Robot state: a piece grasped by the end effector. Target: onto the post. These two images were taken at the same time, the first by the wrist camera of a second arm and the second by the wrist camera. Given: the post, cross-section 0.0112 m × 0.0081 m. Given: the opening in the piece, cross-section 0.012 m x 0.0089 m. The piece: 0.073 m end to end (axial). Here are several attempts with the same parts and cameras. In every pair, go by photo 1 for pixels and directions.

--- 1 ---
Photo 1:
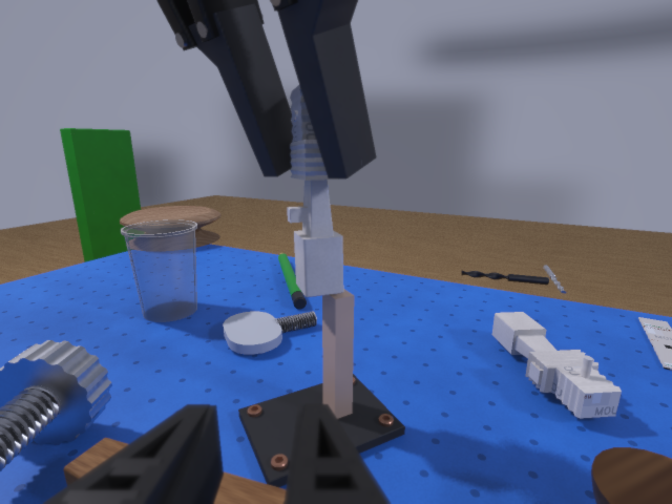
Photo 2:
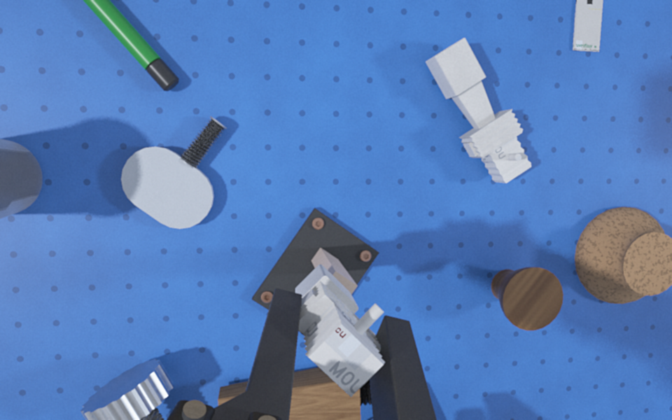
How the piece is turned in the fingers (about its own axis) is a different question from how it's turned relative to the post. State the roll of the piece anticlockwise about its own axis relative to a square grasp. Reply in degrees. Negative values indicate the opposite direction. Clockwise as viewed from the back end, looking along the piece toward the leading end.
-30
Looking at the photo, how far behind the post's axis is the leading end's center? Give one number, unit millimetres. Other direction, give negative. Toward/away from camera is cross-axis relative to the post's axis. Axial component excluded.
2.3
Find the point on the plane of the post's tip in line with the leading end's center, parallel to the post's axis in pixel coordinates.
[319, 290]
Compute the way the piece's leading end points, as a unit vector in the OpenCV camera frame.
[0.02, 0.97, 0.24]

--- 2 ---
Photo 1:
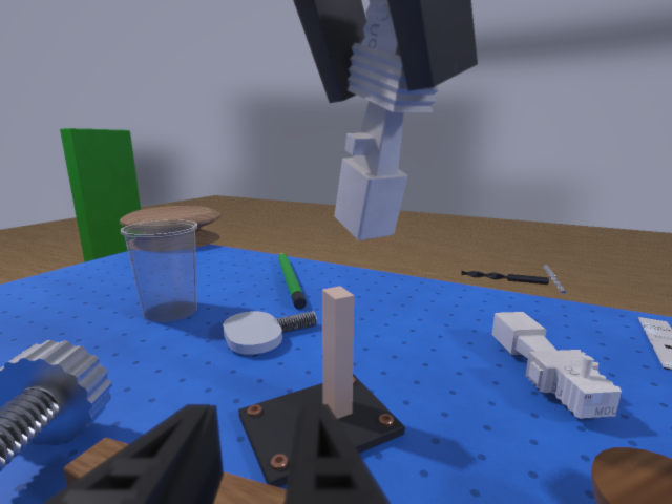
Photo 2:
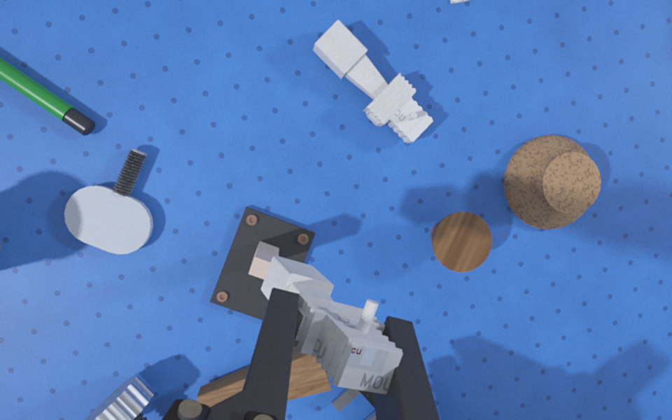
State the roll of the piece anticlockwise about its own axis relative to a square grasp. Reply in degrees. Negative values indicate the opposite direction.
-5
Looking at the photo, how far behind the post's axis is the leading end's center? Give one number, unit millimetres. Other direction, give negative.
-5.0
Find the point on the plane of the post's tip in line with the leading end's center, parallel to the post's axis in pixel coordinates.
[361, 297]
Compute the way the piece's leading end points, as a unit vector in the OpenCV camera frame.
[-0.13, 0.83, 0.54]

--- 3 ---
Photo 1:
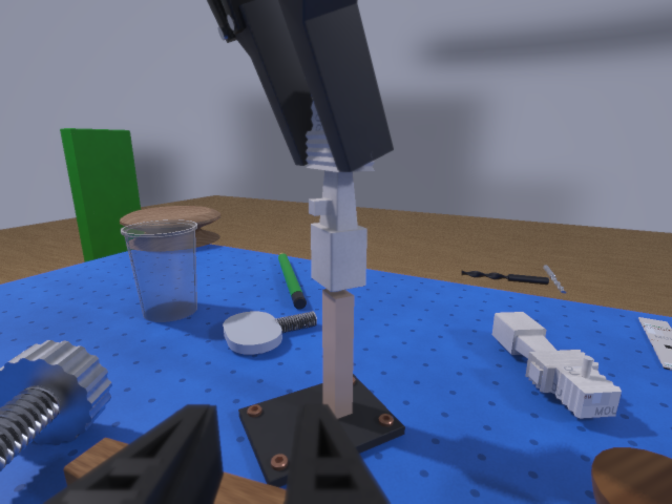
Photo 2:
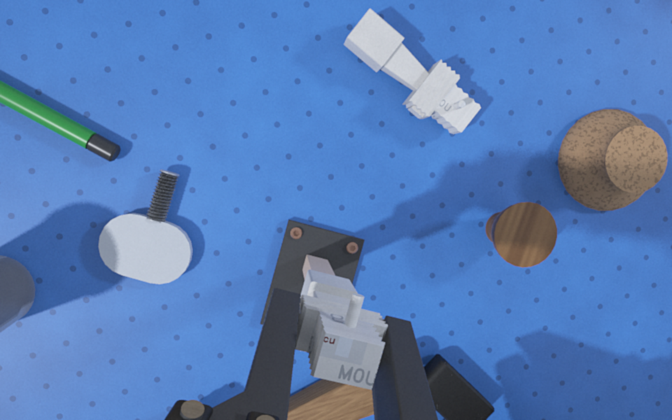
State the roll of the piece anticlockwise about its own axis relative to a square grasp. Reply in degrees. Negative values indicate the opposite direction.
0
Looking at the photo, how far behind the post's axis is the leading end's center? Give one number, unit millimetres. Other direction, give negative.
0.0
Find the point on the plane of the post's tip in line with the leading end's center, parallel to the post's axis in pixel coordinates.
[337, 292]
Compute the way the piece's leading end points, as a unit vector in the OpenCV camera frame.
[0.00, 0.96, 0.27]

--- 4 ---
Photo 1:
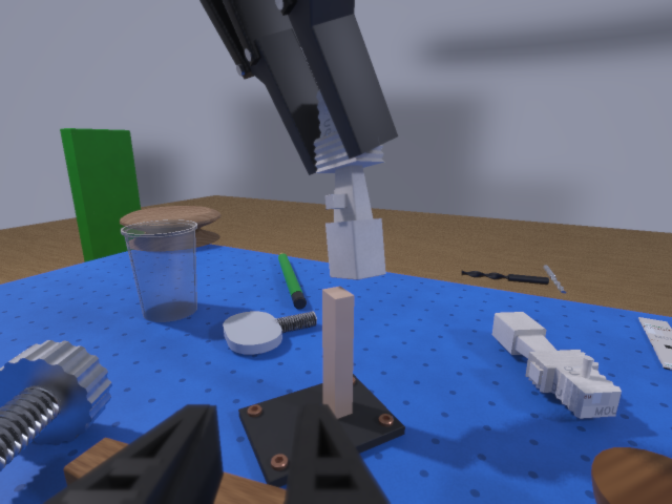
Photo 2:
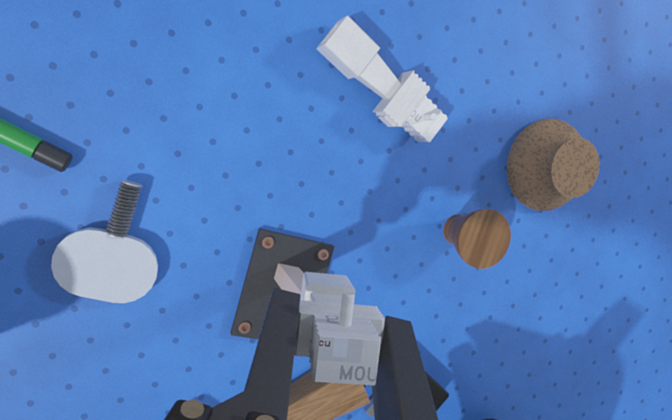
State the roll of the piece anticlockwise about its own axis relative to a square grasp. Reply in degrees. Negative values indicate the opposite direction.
9
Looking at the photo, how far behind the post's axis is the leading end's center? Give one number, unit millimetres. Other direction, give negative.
4.7
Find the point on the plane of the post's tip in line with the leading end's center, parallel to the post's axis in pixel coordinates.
[357, 288]
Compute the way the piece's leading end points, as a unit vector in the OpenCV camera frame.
[0.08, 0.99, 0.07]
